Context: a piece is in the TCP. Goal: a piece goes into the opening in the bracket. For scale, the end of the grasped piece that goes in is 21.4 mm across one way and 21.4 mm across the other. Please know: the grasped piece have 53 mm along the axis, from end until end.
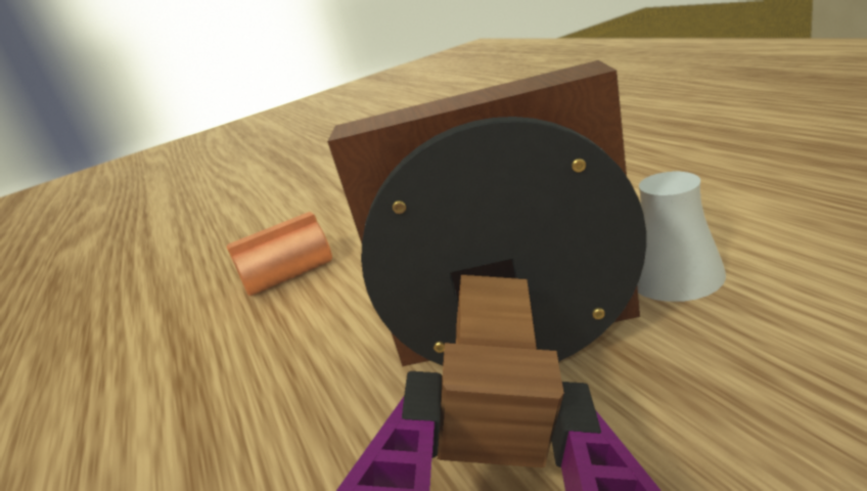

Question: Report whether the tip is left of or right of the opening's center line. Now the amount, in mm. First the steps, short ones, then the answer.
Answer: Tip at [490, 301], opening at [487, 293]
Gap along the axis ≈ 5.7 mm
Pushed straight in, it lands at [488, 293]
Its miss has a component of 1.5 px right
Scale that way ≈ 2.89 px/mm
Offset = 1.5 / 2.89 = 0.5 mm
Answer: Right, 0.5 mm

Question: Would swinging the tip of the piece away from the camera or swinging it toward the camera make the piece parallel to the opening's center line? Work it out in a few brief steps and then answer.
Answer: If it were straight, the piece would be seen about 33° from end-on
It's seen about 39° from end-on
Its back end leans 39 - 33 = 6° away from the camera, so its tip points toward the camera
Answer: Away

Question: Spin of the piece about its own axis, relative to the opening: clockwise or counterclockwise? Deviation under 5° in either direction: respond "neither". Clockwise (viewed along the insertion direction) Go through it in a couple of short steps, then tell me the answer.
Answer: Across its tip, its midline runs from [460, 299] to [520, 303]
Matched to the opening, that would run from [460, 306] to [520, 297]
So it's rolled about 16° clockwise
Answer: Clockwise

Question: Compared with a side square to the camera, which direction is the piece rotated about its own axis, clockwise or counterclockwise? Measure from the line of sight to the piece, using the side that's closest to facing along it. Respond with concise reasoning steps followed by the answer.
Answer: Across its tip, its midline runs from [460, 299] to [520, 303]
Square to the camera, that would run from [460, 302] to [521, 300]
So it's rolled about 8° clockwise
Answer: Clockwise

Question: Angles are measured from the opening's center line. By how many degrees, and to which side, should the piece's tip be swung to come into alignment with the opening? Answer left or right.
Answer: 6 degrees, left
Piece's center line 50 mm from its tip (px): [496, 421]
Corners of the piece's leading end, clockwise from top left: [462, 275], [524, 279], [516, 326], [458, 322]
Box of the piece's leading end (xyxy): [458, 275, 524, 326]
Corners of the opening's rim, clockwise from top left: [449, 273], [512, 259], [523, 312], [463, 324]
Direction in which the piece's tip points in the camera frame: [0.05, -0.56, 0.83]
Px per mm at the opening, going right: 2.9
